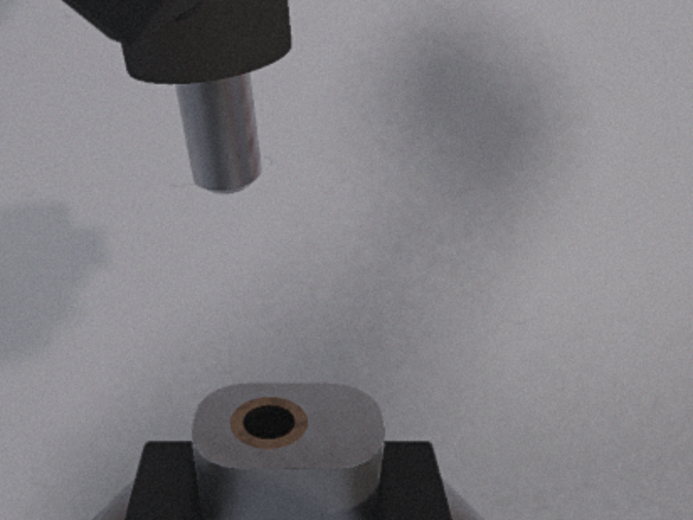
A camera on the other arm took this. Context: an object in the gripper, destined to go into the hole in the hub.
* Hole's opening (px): [268, 421]
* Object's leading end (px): [228, 181]
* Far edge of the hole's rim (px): [267, 405]
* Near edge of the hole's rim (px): [270, 439]
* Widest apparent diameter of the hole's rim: 52 px
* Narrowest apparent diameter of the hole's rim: 35 px
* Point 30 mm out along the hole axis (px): [263, 151]
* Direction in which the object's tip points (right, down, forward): [0.08, 0.67, 0.74]
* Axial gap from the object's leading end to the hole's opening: 28.7 mm
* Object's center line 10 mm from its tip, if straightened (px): [224, 58]
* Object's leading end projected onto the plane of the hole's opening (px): [242, 447]
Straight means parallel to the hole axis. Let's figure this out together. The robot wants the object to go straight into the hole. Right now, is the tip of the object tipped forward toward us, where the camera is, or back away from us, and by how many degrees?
Back away from us, 9 degrees.
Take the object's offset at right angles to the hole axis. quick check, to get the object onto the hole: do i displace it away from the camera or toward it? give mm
away from the camera, 3.8 mm
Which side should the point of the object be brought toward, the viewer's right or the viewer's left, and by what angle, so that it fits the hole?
The viewer's left, 5°
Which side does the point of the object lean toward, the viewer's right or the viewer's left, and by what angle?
The viewer's right, 5°
